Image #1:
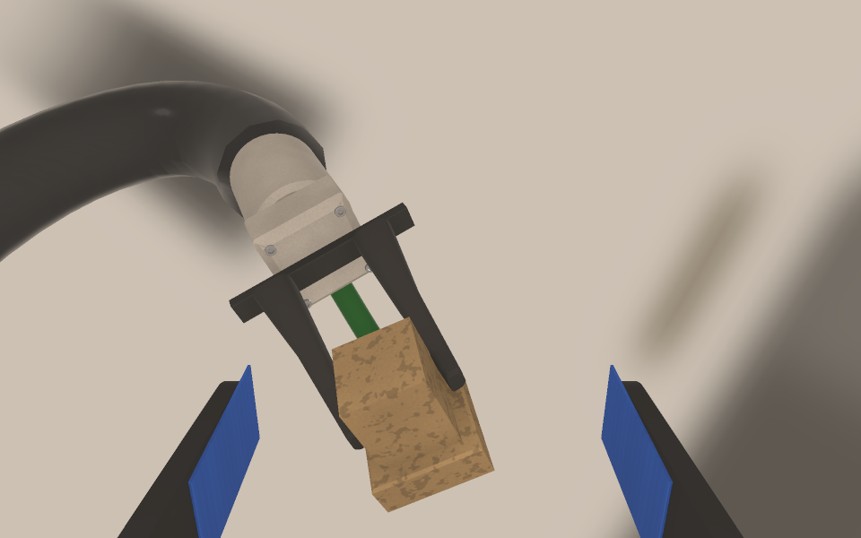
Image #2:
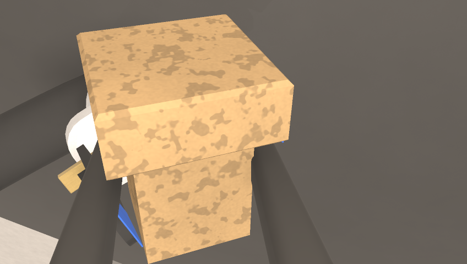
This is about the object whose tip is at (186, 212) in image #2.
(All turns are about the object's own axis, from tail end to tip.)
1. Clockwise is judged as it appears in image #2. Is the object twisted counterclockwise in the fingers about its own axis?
Yes
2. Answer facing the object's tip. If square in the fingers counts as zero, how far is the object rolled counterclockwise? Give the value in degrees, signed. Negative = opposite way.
-14
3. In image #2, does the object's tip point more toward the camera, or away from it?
Away
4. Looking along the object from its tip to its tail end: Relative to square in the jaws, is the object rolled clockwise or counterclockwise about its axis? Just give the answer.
Clockwise
